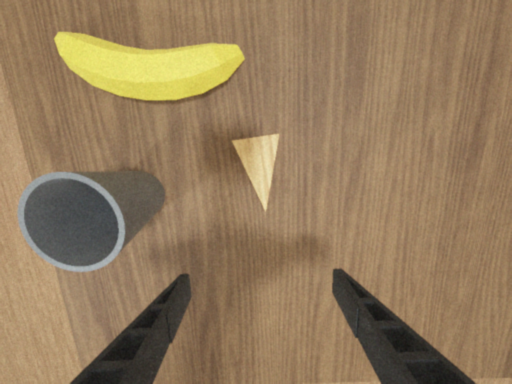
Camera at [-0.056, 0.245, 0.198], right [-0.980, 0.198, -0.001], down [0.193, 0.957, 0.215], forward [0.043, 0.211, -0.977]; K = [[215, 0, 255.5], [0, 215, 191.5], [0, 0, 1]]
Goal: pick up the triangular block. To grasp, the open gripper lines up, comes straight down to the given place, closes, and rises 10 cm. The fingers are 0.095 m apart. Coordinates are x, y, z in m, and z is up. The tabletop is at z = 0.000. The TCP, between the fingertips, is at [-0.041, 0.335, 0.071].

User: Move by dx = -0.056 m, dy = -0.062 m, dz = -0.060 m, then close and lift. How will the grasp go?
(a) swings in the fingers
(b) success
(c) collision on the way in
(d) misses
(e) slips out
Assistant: c

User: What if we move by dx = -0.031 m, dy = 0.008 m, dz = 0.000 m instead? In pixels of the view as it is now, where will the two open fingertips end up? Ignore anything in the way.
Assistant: [238, 287] and [380, 282]

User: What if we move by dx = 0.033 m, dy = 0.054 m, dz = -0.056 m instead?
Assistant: [189, 302] and [285, 298]

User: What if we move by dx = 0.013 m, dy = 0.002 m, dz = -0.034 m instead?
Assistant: [188, 263] and [302, 260]

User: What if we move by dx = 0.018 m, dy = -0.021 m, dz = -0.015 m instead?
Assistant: [164, 251] and [296, 247]
